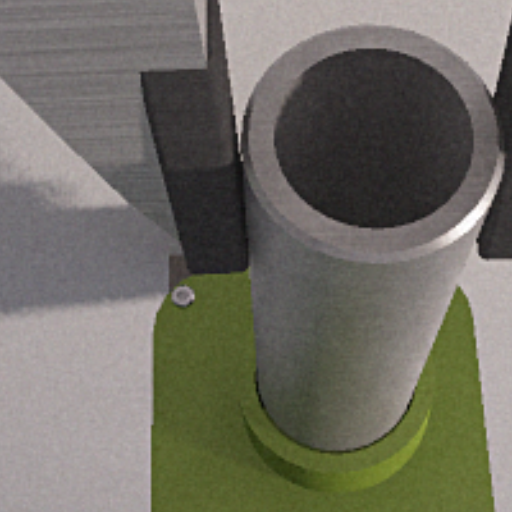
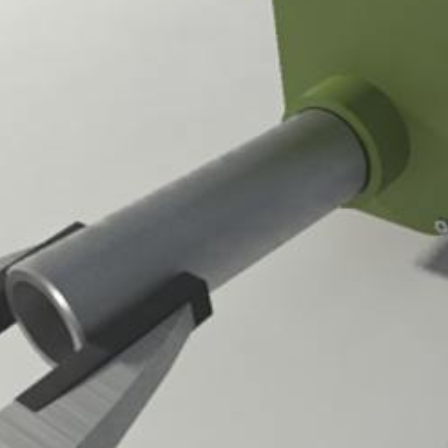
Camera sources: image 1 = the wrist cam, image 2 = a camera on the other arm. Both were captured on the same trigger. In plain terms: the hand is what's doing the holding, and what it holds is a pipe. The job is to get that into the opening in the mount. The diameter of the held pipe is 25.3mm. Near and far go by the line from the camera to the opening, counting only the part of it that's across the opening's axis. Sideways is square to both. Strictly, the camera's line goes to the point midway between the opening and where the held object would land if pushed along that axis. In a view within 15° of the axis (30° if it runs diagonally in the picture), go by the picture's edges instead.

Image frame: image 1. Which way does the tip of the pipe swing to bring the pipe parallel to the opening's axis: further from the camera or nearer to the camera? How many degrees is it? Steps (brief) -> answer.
If it were straight, the pipe would be seen about 19° from end-on
It's seen about 15° from end-on
Its rear end leans 19 - 15 = 4° nearer to the camera, so its tip points further from the camera
Answer: nearer, 4°
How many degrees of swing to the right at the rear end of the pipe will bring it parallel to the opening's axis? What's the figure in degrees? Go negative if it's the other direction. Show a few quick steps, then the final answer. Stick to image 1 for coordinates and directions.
Tip at (335,372)
50 mm back along its center line: (353,264)
If it were straight, that would be at (337,237)
The difference has a component of 16.3 px to the right
At about 8.15 px/mm, that's 16.3 / 8.15 = 2.0 mm
Its rear end leans asin(2.0 / 50) = 2° that way, so its tip points to the left
Answer: -2
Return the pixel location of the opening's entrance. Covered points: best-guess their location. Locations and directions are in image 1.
(335,375)
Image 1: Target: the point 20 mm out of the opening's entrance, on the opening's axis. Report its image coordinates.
(336,330)
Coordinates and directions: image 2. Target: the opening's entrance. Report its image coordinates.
(329,154)
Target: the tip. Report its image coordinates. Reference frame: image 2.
(326,156)
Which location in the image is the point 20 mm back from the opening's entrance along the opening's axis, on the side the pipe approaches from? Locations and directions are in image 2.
(279,191)
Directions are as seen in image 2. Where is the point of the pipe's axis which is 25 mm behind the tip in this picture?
(259,196)
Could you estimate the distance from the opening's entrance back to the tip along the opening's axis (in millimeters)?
1.2 mm
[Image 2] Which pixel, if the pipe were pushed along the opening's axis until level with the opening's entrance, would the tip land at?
(329,153)
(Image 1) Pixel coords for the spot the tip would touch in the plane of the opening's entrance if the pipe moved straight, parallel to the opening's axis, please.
(335,375)
